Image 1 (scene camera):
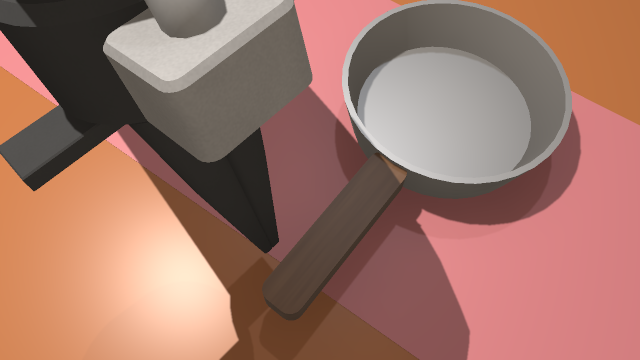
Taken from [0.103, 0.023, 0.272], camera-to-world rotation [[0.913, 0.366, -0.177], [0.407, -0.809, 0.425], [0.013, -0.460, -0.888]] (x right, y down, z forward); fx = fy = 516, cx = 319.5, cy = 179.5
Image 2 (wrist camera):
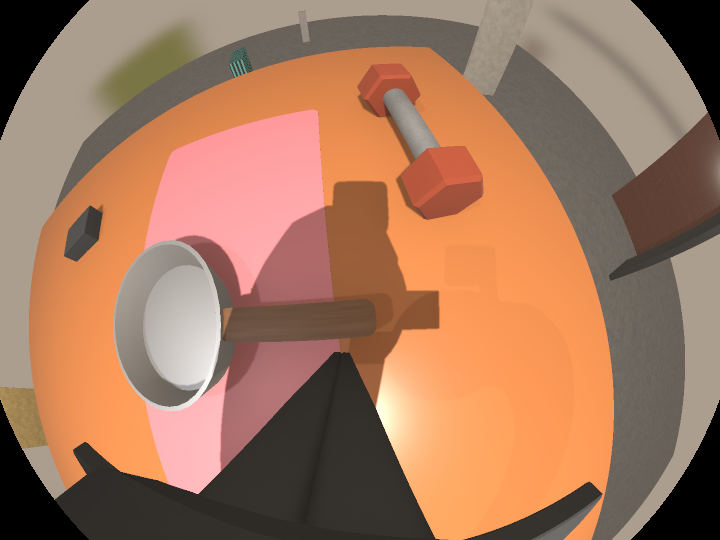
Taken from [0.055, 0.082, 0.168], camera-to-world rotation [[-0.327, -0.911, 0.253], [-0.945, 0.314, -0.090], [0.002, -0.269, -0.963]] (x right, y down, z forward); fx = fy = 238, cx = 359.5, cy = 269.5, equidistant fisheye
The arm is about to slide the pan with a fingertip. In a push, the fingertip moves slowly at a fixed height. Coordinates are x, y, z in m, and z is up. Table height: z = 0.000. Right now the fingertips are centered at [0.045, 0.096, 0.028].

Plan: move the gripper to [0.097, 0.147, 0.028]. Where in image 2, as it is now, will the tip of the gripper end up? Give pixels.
[242, 301]

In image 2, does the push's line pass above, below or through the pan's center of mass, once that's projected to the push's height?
Above it

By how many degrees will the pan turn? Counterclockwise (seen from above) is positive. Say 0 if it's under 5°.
19
